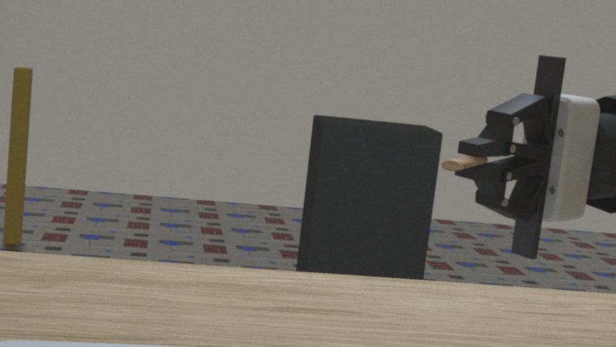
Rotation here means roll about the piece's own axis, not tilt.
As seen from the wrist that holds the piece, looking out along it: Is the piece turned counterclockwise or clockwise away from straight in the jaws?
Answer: Clockwise
